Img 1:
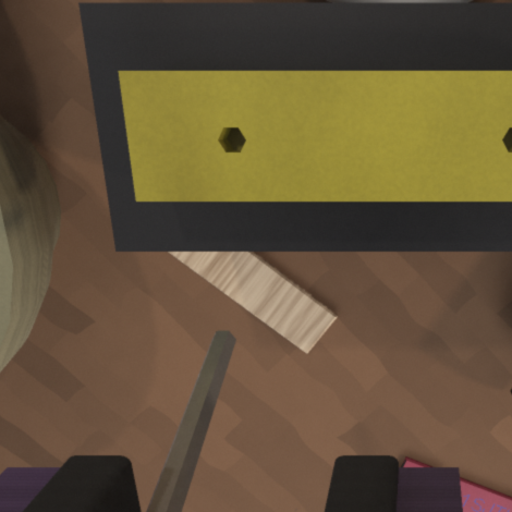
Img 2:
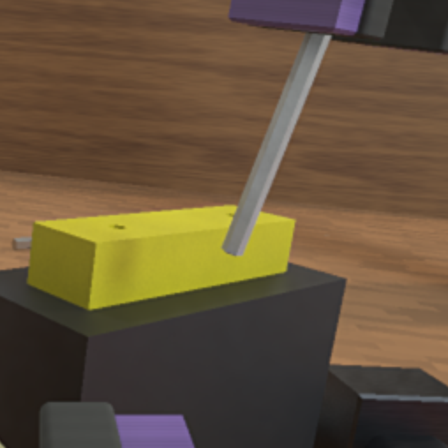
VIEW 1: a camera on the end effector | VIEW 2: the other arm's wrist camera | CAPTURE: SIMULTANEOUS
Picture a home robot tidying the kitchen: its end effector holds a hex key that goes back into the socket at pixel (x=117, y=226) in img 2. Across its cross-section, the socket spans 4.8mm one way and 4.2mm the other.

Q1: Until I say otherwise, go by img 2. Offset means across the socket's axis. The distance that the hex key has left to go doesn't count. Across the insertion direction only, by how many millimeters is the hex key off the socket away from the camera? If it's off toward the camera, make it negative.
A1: -24.4 mm

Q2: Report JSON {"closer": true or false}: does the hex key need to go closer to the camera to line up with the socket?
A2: {"closer": false}

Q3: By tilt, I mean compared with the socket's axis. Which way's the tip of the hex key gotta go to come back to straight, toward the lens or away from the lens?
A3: Toward

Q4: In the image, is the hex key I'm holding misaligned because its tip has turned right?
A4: No

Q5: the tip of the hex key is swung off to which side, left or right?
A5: left

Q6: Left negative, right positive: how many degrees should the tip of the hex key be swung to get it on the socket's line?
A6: 11°

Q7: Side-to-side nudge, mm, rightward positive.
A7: -25.5 mm

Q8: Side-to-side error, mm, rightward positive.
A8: 25.5 mm
